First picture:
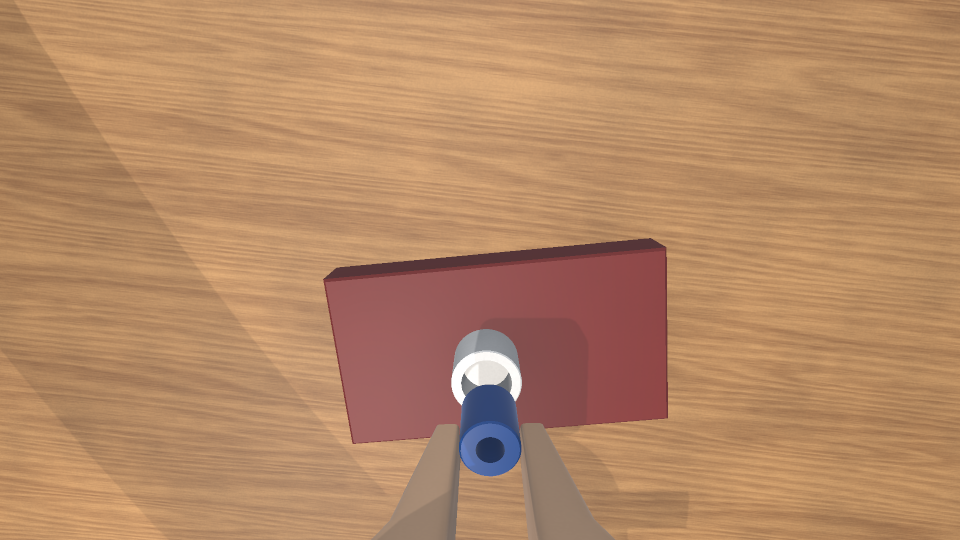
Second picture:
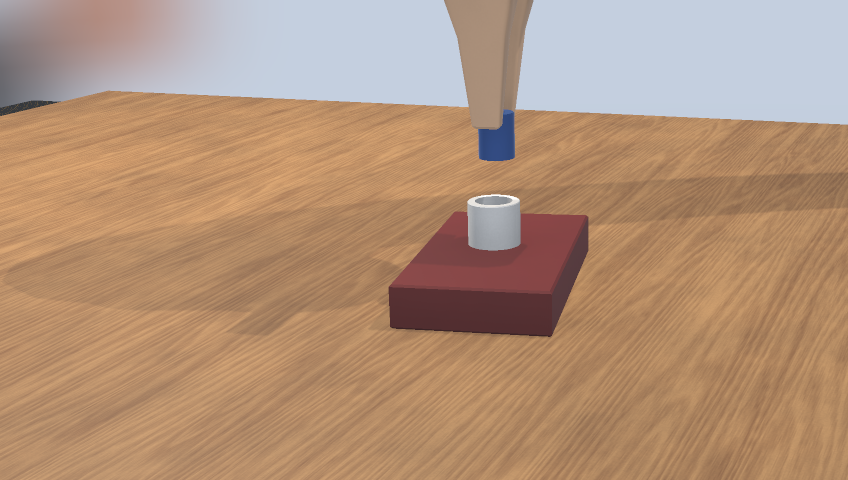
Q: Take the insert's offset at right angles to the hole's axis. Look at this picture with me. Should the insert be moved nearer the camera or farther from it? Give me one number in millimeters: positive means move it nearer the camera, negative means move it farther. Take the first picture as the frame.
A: -2 mm
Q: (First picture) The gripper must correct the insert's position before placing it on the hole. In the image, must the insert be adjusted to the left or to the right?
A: To the left
